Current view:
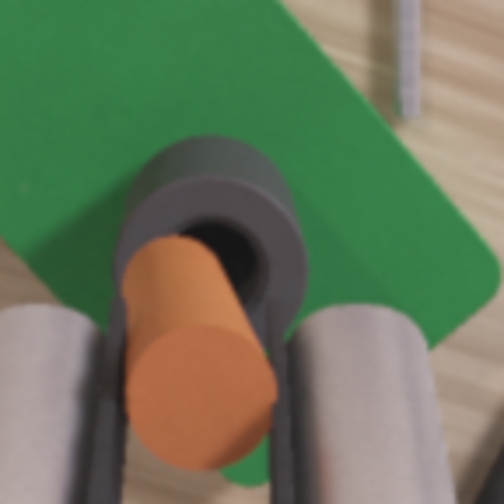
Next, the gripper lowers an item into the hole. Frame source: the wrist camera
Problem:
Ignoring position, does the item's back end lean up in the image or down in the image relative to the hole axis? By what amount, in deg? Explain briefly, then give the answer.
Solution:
Leading end at [173, 287]
50 mm back along its center line: [194, 367]
If it were straight, that would be at [163, 428]
The difference has a component of 59.3 px up in the image
At about 11.03 px/mm, that's 59.3 / 11.03 = 5.4 mm
Its back end leans asin(5.4 / 50) = 6° that way, so its leading end points down in the image
Answer: 6° up
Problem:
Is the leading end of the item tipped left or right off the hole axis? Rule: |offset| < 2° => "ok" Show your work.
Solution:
Leading end at [173, 287]
50 mm back along its center line: [194, 367]
If it were straight, that would be at [163, 428]
The difference has a component of 31.0 px right
At about 11.59 px/mm, that's 31.0 / 11.59 = 2.7 mm
Its back end leans asin(2.7 / 50) = 3° that way, so its leading end points left
Answer: left
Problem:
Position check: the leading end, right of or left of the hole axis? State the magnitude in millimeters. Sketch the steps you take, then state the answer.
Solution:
Leading end at [173, 287], hole at [210, 272]
Gap along the axis ≈ 9.2 mm
Pushed straight in, it lands at [174, 268]
Its miss has a component of 35.7 px left
Scale that way ≈ 8.27 px/mm
Offset = 35.7 / 8.27 = 4.3 mm
Answer: 4.3 mm left
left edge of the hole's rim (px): [160, 273]
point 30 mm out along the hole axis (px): [211, 341]
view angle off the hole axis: 14°
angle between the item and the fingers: 22°
